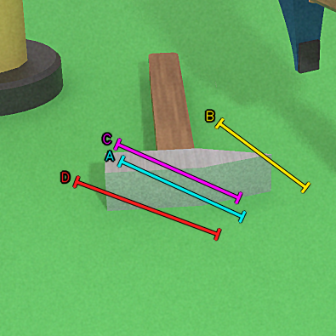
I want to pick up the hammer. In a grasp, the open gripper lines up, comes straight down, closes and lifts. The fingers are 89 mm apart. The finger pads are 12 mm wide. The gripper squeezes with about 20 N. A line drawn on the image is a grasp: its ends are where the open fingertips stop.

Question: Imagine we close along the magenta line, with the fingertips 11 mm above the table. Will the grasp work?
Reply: Yes.
